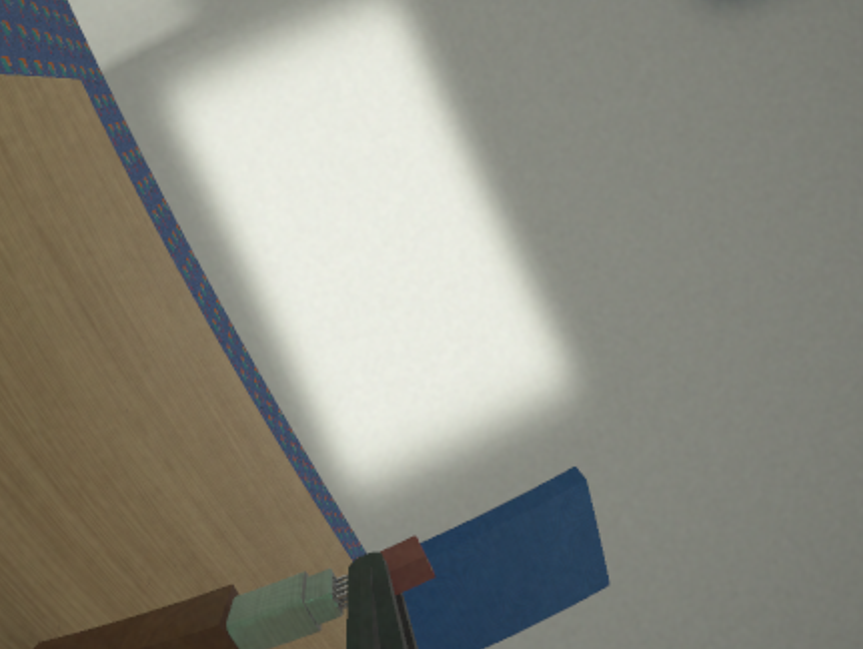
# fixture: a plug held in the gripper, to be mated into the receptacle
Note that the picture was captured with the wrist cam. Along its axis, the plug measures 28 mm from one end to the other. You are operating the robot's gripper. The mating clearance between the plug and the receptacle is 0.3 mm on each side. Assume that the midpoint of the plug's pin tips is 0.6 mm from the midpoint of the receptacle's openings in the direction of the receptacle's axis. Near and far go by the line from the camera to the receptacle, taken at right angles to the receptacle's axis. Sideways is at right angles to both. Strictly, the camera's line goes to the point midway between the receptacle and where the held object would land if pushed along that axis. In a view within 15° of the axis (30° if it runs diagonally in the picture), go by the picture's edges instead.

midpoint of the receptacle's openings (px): [337, 591]
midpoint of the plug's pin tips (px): [339, 593]
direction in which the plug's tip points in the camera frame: [-0.91, 0.42, -0.05]
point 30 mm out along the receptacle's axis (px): [430, 552]
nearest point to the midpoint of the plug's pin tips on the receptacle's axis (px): [338, 590]
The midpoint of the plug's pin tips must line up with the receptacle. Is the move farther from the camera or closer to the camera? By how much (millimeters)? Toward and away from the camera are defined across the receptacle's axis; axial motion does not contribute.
Hard to tell from this view: somewhere between 2 mm closer and 10 mm farther. A closer look or another angle would help.
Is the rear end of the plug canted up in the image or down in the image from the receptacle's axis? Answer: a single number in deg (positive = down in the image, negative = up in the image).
-1
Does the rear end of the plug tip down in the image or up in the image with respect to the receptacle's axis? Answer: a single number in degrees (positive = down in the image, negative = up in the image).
-1
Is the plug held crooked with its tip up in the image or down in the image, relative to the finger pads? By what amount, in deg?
up, 1°
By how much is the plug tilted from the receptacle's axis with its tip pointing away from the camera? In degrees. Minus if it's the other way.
-4
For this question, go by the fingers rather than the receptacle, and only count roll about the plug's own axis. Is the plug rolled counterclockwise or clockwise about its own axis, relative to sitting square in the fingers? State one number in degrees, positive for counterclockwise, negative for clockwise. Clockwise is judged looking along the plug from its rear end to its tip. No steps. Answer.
0
